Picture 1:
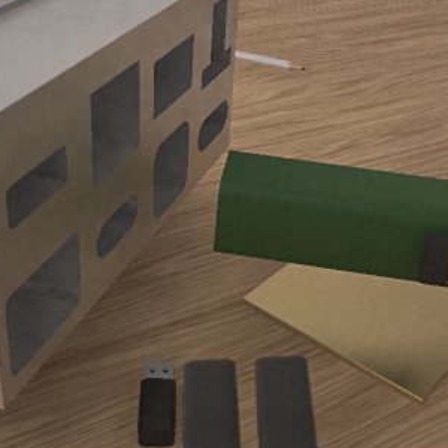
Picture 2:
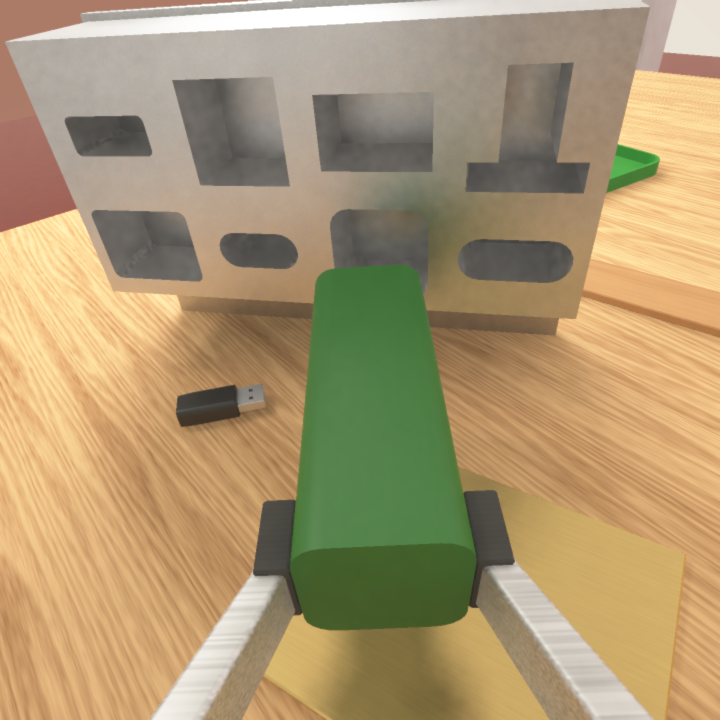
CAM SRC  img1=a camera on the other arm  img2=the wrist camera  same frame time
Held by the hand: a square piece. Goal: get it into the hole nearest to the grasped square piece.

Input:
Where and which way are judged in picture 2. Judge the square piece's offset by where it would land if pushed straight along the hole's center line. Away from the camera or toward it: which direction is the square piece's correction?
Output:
Toward the camera.
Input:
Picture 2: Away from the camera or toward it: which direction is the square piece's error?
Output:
Away from the camera.
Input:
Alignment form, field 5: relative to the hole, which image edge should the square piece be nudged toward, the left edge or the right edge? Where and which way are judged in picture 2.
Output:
Left edge
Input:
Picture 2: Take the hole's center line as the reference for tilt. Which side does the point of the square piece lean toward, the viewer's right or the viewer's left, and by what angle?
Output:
The viewer's left, 13°
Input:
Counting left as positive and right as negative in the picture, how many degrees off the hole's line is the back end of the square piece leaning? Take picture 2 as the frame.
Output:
-13°
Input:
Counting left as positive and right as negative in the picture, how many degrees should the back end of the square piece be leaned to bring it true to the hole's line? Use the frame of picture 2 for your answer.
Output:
13°
